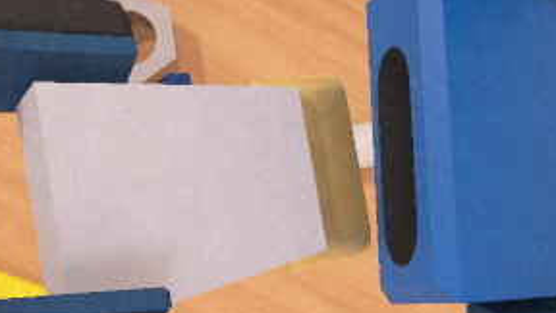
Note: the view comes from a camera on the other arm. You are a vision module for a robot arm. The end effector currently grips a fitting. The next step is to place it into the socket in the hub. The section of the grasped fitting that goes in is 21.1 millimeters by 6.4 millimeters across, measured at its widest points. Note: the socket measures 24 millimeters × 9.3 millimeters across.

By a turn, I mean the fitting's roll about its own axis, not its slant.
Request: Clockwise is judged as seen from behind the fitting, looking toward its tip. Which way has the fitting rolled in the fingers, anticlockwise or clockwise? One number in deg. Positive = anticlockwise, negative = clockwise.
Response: -23
